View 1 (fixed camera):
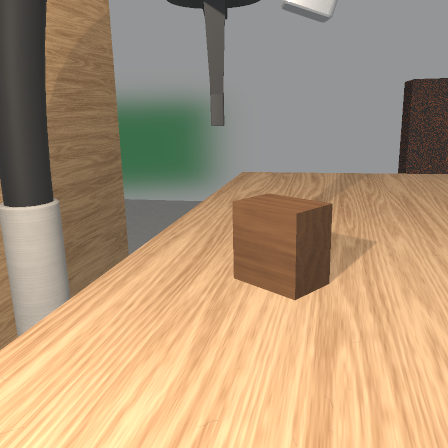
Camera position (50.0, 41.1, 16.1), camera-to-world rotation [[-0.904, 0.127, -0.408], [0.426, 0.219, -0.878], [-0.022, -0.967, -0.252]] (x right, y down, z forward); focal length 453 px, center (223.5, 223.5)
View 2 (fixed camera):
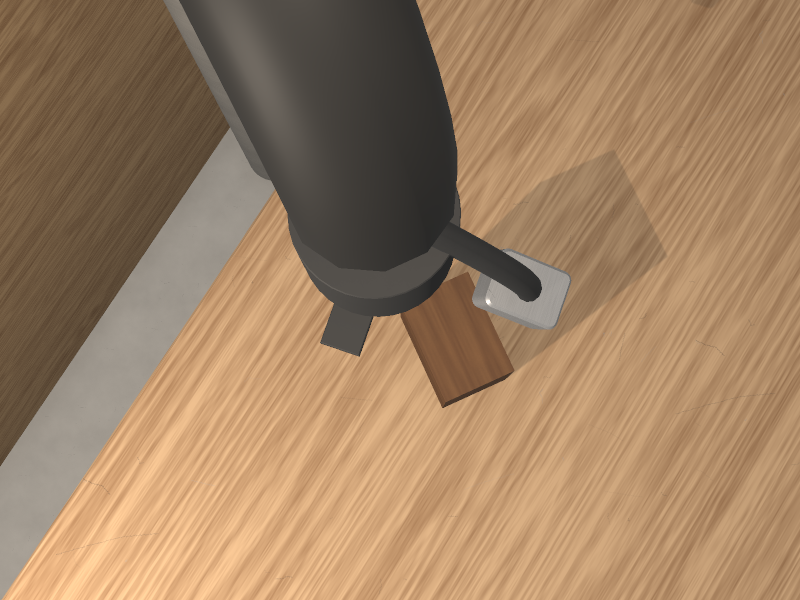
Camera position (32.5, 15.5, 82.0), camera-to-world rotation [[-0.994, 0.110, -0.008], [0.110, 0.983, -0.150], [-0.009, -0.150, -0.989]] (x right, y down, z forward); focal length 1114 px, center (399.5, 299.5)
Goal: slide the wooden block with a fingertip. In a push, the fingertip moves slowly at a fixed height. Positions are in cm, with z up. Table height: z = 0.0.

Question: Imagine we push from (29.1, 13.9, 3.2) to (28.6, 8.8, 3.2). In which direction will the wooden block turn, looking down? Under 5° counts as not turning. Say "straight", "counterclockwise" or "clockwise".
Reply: straight
